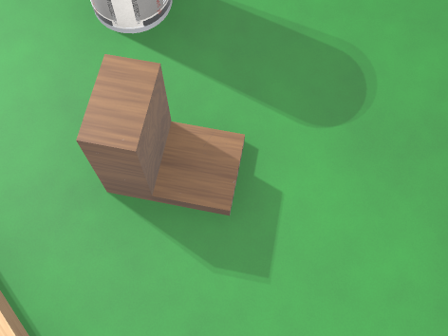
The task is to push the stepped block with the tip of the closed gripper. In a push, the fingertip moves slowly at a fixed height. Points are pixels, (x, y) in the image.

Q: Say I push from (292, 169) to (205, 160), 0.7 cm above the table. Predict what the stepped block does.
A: It slides along with almost no turn.
